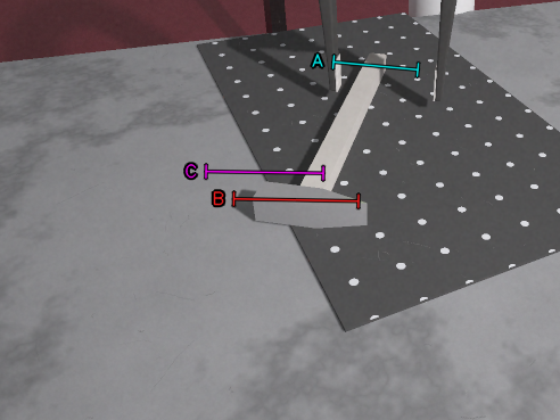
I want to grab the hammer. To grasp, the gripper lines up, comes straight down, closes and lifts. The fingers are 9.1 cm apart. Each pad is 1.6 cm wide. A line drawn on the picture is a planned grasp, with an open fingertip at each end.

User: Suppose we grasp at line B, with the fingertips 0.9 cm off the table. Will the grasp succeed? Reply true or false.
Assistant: true
